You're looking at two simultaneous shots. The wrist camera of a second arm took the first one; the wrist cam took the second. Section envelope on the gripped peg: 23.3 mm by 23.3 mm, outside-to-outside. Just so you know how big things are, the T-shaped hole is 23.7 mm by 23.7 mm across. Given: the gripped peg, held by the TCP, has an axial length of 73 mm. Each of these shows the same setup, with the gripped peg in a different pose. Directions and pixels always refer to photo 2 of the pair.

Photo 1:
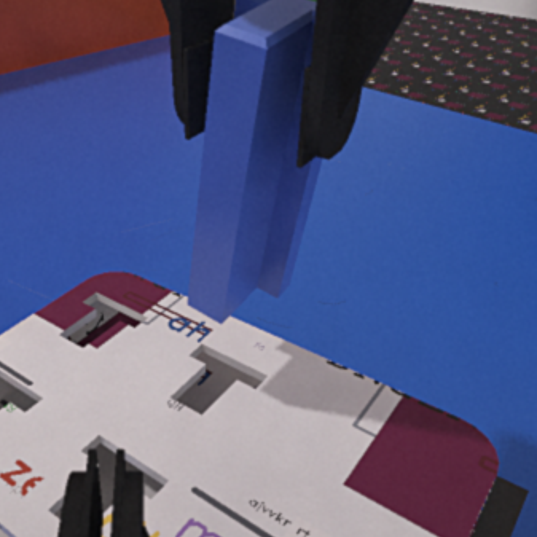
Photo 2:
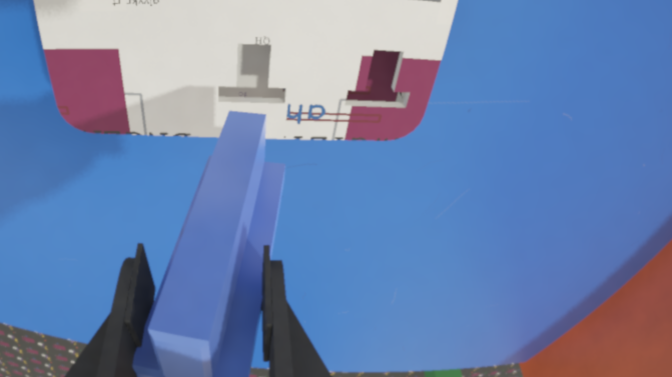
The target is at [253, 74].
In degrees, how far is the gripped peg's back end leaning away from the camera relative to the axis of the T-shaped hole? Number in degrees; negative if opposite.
-5

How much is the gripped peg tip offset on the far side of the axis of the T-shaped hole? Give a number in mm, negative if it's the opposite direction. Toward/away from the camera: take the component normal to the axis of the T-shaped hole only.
5.4

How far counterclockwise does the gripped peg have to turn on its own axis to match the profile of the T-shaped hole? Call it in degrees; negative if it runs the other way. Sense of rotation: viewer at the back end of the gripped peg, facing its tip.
-2

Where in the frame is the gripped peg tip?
[247, 143]

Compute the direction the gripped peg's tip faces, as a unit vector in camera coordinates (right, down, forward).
[0.17, -0.54, 0.82]

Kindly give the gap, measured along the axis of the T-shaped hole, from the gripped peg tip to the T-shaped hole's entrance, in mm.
29.0 mm

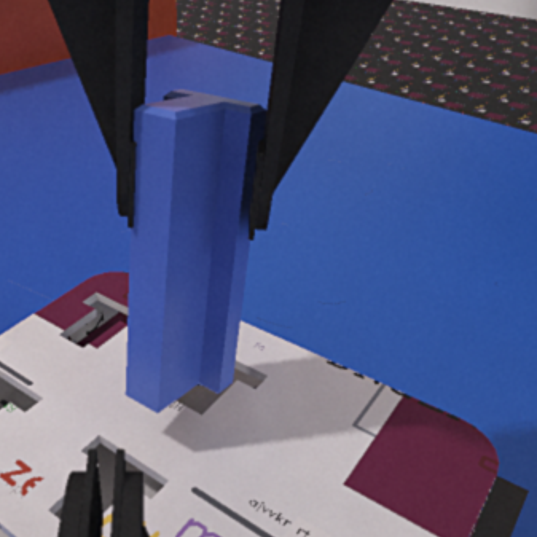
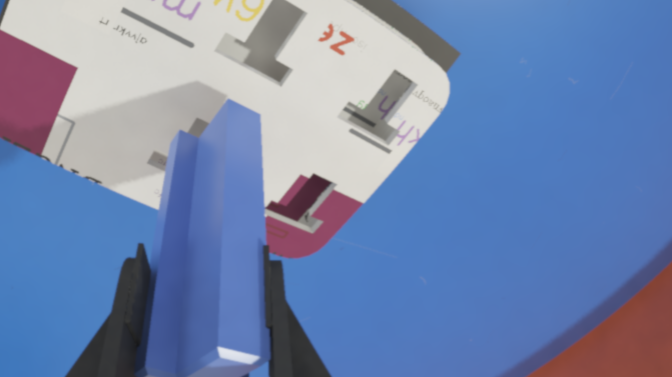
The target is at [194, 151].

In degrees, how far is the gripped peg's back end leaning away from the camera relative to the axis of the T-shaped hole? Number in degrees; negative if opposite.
9

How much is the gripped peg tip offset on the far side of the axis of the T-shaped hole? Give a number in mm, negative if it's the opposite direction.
-14.2

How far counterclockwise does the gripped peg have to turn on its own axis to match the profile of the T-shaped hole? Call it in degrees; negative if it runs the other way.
0

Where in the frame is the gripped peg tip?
[223, 130]

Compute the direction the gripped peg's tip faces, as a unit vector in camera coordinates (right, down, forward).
[0.00, -0.62, 0.79]

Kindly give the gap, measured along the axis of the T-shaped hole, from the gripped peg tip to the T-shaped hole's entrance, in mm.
10.5 mm

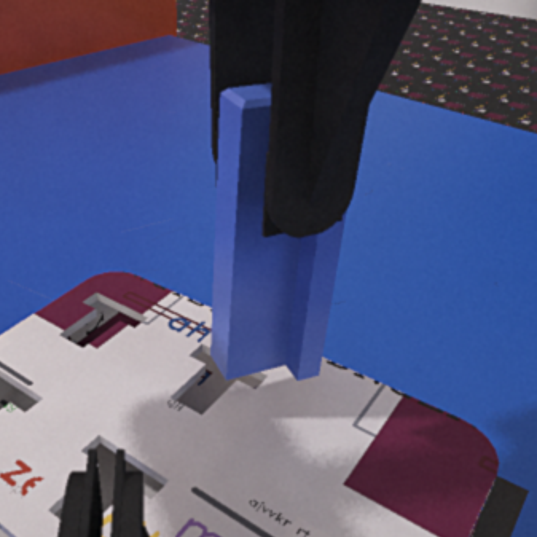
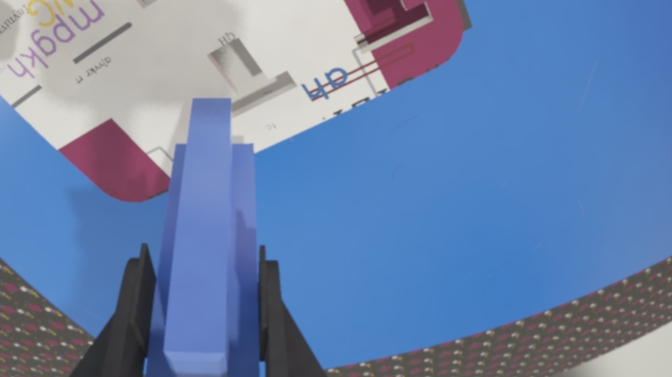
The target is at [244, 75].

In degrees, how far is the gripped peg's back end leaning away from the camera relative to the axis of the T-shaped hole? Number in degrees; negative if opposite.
2

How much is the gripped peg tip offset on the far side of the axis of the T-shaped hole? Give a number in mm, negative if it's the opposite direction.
10.5

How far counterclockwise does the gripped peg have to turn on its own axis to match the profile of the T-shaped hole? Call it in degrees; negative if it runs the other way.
32

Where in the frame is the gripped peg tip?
[214, 127]

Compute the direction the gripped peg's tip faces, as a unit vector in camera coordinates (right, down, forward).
[0.00, -0.64, 0.77]

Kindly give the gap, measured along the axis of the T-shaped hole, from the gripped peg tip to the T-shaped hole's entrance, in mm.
12.0 mm
